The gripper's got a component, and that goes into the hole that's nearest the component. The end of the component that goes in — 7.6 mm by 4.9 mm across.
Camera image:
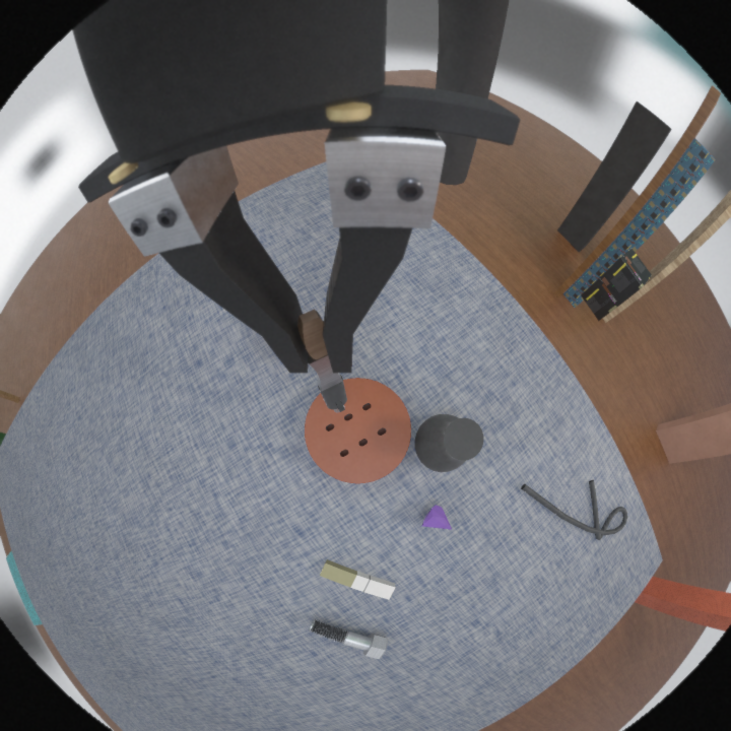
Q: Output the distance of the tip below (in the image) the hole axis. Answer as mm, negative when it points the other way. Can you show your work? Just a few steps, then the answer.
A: Tip at x=339, y=408, hole at x=348, y=417
Gap along the axis ≈ 53.0 mm
Pushed straight in, it lands at x=345, y=418
Its miss has a component of 1.4 px toward the bottom of the picture
Scale that way ≈ 1.15 px/mm
Offset = 1.4 / 1.15 = 1.2 mm
=> +1.2
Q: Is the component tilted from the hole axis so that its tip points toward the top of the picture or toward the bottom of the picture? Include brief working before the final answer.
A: Tip at x=339, y=408
50 mm back along its center line: x=329, y=380
If it were straight, that would be at x=328, y=391
The difference has a component of 11.3 px toward the top of the picture
At about 1.94 px/mm, that's 11.3 / 1.94 = 5.8 mm
Its back end leans asin(5.8 / 50) = 7° that way, so its tip points toward the bottom of the picture
=> down
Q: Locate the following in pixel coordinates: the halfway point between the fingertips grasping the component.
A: x=321, y=354
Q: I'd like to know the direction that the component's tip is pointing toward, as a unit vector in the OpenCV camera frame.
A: [0.00, 0.43, 0.90]
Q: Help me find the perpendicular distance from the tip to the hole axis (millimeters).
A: 2.6 mm
